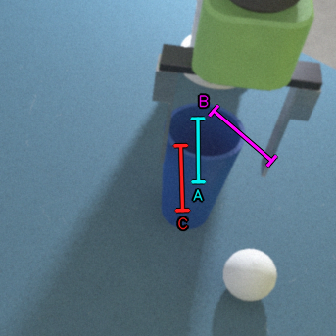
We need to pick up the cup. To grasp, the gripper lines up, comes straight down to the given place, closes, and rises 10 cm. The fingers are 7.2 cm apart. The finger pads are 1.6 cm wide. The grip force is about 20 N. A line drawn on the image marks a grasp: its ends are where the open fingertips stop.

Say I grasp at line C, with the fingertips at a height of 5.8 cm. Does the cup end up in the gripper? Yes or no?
No
